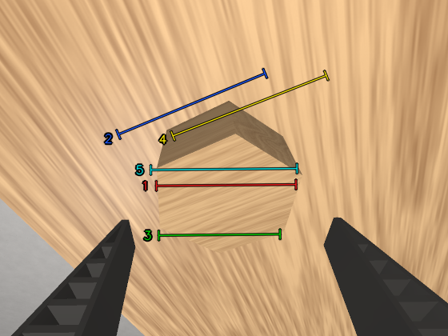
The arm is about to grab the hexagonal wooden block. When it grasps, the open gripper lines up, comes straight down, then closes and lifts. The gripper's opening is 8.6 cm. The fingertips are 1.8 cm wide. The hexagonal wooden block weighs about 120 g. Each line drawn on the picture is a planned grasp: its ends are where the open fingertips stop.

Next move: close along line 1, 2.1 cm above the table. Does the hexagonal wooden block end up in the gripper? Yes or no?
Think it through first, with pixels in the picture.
Open fingertips: (156, 185) and (295, 184)
Way in: clear.
The fingers overlap it by 2.1 cm from their tips.
Width at the pads: 7.4 cm
Once gripped, the pads press on it head-on.
Weight: about 120 g
Center of mass: (223, 180), 0.4 cm horizontally from the middle of where it's gripped
The pads can hold that.
Answer: Yes
